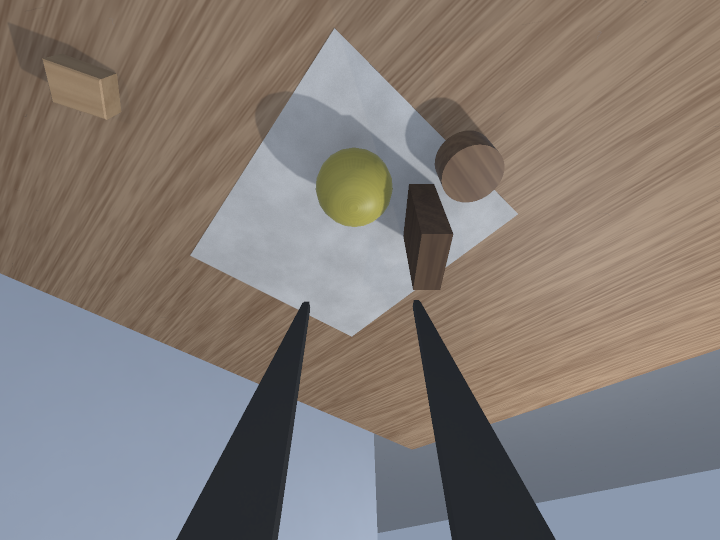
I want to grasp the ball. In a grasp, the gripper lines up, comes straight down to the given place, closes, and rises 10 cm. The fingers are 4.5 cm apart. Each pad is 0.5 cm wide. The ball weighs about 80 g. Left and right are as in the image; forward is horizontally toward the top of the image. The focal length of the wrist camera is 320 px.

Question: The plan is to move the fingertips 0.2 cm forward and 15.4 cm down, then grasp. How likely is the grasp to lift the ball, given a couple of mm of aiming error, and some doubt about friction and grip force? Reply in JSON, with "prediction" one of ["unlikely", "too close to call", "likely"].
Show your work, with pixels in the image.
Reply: Open fingertips: (331, 157) and (388, 156)
Their height above the table: 2.7 cm
Way in: a finger hits the ball at (330, 169).
Answer: {"prediction": "unlikely"}

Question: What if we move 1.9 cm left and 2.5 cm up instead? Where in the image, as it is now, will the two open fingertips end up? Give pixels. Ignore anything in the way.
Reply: (250, 355) and (370, 353)

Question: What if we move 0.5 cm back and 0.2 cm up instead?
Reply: (310, 316) and (412, 314)

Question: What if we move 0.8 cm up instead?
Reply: (307, 318) and (415, 316)

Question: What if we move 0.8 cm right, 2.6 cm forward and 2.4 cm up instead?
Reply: (318, 306) and (457, 305)
